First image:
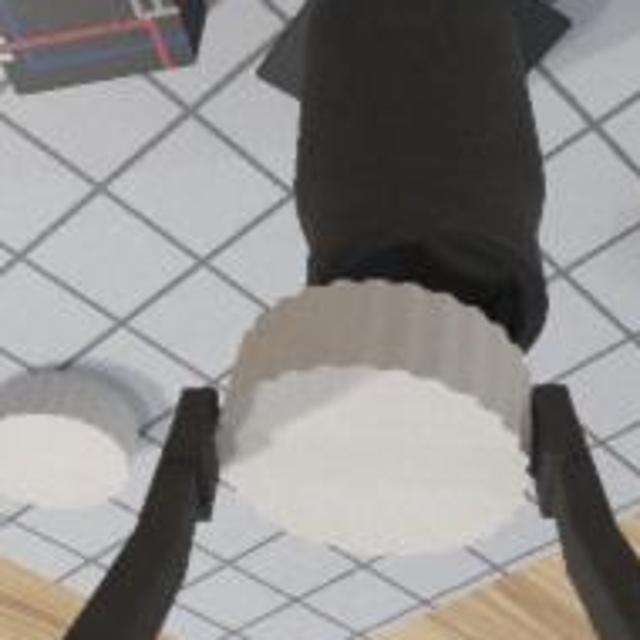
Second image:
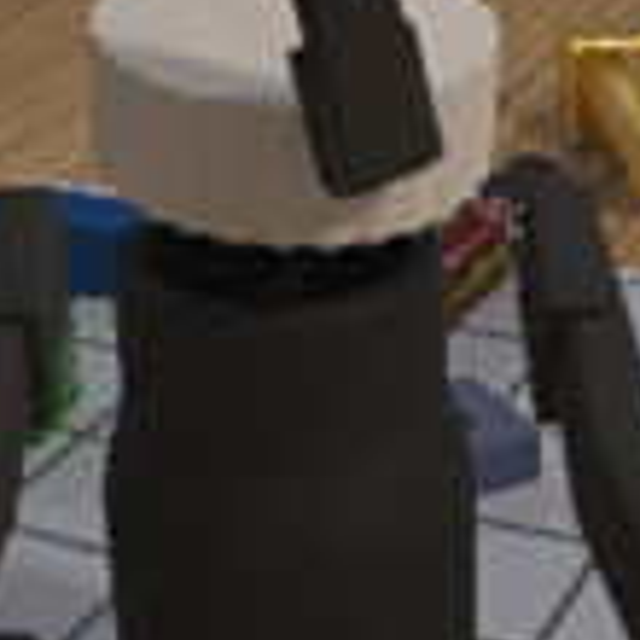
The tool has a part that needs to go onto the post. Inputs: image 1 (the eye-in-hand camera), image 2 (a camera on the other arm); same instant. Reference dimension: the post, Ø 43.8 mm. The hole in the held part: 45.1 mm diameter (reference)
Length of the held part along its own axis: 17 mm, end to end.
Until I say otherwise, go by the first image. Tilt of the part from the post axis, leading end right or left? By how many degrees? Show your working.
Leading end at (383, 384)
10 mm back along its center line: (375, 432)
If it were straight, that would be at (383, 432)
The difference has a component of 7.9 px left
At about 6.25 px/mm, that's 7.9 / 6.25 = 1.3 mm
Its tail end leans asin(1.3 / 10) = 7° that way, so its leading end points right
=> right, 7°
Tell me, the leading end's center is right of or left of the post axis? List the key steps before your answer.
Leading end at (383, 384), post at (426, 316)
Gap along the axis ≈ 16.6 mm
Pushed straight on, it lands at (382, 314)
Its miss has a component of 44.5 px left
Scale that way ≈ 5.6 px/mm
Offset = 44.5 / 5.6 = 7.9 mm
=> left
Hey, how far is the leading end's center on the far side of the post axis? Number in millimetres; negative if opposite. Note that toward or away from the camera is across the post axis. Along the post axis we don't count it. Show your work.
The first image: leading end at (383, 384), post at (426, 316)
The second image: leading end at (290, 147), post at (277, 245)
Let g be the gap along the axis, d the offset away from the first image's camera, and s the offset to the right in the first image
s ≈ -7.9 mm
In the first image it looks 11.0 mm out along the axis: 0.71 g + 0.7 d + 0.02 s = 11.0
In the second image it looks 2.2 mm across the axis (right is positive): 0.93 d - 0.37 s = 2.2
Solving: g = 16.5 mm, d = -0.8 mm
=> -0.8
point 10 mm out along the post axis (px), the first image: (429, 357)
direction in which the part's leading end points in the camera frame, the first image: [0.12, -0.68, 0.72]
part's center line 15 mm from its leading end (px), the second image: (294, 36)
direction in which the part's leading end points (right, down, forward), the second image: [-0.03, 0.93, 0.36]
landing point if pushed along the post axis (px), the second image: (295, 269)
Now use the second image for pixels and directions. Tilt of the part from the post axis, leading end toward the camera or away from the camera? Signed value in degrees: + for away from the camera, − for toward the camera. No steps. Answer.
6
